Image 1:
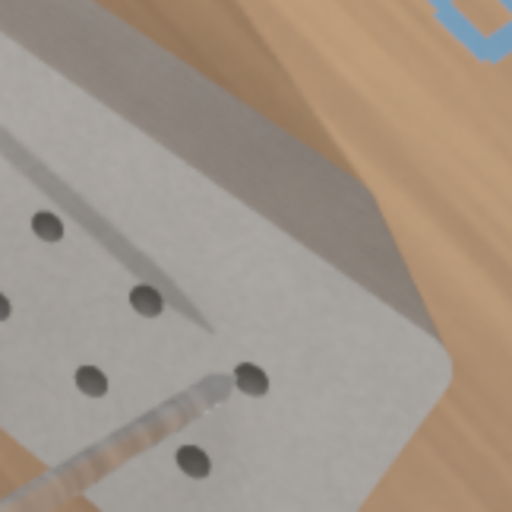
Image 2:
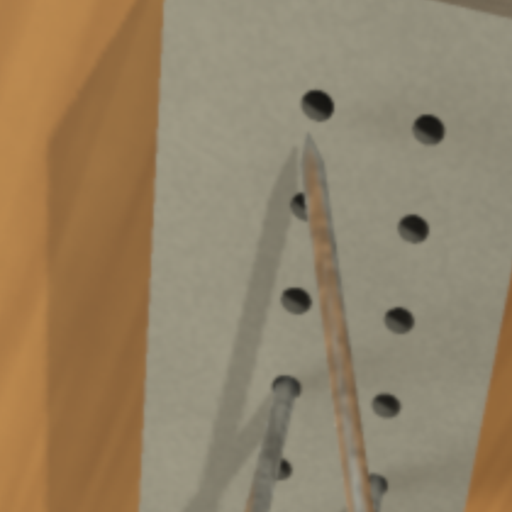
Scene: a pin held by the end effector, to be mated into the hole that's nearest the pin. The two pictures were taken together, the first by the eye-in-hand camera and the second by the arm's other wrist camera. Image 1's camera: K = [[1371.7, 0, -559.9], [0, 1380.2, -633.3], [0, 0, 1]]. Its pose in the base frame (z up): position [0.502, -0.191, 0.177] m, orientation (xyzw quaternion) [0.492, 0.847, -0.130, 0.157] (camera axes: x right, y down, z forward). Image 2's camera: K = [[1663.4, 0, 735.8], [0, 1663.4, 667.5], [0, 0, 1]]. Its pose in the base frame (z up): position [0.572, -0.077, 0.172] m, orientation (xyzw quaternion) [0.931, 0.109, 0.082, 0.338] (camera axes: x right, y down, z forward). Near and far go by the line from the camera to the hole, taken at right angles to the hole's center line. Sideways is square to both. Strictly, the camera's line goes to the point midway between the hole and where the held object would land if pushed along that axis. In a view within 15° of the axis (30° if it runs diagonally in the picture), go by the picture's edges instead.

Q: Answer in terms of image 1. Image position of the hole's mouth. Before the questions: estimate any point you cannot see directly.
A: (251,379)
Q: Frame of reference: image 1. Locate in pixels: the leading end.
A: (236,375)
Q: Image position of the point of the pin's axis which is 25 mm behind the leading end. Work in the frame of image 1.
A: (66,480)
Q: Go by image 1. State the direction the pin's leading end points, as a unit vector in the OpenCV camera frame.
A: [0.84, 0.07, 0.54]
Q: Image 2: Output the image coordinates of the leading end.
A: (308,133)
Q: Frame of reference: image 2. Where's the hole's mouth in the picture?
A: (317,105)
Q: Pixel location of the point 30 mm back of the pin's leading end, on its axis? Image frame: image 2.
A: (353,457)
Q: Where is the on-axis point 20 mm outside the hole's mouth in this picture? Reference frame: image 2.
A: (288,208)
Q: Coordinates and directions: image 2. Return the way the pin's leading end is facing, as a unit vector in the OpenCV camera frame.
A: [-0.19, -0.95, 0.26]
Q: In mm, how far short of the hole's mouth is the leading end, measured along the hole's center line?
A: 2.1 mm
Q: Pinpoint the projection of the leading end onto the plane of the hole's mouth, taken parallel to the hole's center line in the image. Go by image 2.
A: (310,124)
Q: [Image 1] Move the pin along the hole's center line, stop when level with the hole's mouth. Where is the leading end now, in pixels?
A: (233,361)
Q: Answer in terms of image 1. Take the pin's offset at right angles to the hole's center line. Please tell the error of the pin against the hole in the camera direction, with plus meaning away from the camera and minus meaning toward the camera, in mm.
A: -1.4 mm
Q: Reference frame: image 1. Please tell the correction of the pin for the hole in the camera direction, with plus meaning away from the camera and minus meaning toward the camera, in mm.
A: +1.4 mm
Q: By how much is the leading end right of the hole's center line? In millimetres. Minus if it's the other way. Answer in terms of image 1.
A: -1.1
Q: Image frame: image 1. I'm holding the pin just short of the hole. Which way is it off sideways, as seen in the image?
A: Left.
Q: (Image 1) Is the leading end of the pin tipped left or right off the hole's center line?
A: right
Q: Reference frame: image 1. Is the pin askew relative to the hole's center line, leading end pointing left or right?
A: right
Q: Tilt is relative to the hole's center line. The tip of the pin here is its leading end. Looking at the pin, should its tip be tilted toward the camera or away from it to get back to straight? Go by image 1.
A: toward
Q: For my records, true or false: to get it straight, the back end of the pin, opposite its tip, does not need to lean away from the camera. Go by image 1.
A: False
